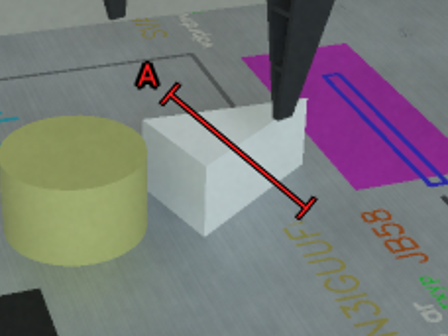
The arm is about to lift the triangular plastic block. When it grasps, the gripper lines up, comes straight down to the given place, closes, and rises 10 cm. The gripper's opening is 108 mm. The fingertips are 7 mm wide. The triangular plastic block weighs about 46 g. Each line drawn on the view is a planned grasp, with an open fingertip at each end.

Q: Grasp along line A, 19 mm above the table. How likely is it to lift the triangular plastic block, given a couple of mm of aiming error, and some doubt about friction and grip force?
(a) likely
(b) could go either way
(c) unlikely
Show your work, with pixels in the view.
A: Open fingertips: [170, 94] and [306, 208]
Way in: clear.
The fingers overlap it by 14 mm from their tips.
Width at the pads: 26 mm
Once gripped, the pads press on it about 20° from head-on.
Weight: about 46 g
Center of mass: [219, 161], 9 mm horizontally from the middle of where it's gripped
The pads can hold that.
Answer: a
